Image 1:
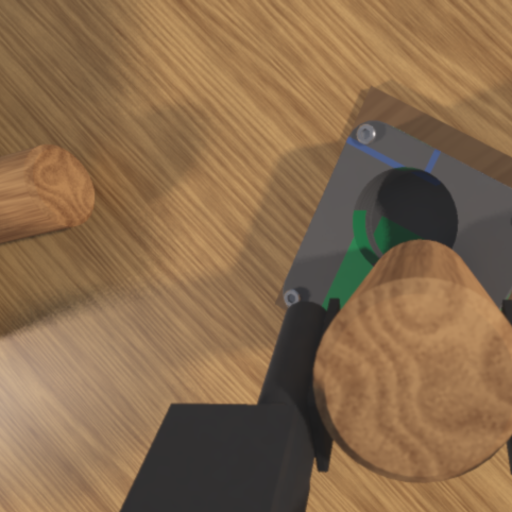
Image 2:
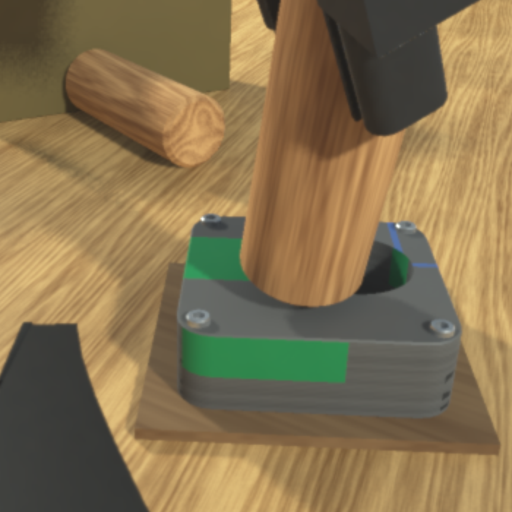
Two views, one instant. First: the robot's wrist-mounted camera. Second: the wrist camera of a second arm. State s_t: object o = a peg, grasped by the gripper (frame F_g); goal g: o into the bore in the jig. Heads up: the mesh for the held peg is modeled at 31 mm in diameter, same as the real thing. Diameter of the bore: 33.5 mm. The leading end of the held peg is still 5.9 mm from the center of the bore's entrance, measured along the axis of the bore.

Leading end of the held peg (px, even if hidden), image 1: (420, 291)
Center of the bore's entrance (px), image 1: (403, 223)
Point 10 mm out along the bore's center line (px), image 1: (394, 223)
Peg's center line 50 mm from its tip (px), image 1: (420, 326)
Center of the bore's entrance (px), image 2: (350, 263)
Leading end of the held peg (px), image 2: (300, 268)
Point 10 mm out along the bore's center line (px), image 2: (354, 229)
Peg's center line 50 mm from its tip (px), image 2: (339, 94)
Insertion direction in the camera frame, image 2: [-0.02, 0.90, 0.44]
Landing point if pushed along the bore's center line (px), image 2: (298, 289)
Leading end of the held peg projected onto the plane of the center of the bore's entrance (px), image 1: (425, 289)
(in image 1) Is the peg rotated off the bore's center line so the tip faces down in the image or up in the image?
Up
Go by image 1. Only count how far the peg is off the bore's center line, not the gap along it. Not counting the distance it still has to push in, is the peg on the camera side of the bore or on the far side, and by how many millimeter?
On the camera side, 1 mm.
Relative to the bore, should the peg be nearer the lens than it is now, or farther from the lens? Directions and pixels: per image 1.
Farther
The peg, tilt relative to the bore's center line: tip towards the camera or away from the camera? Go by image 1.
Away
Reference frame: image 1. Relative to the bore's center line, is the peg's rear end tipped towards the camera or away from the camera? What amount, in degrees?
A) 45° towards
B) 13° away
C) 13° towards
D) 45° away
C
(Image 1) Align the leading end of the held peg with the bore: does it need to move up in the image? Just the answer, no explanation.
Yes
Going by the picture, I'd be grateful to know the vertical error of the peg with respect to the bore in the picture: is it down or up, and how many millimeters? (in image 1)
Down, 21 mm
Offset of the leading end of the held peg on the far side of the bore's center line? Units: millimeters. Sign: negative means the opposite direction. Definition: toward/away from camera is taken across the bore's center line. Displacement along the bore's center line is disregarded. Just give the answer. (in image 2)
-17
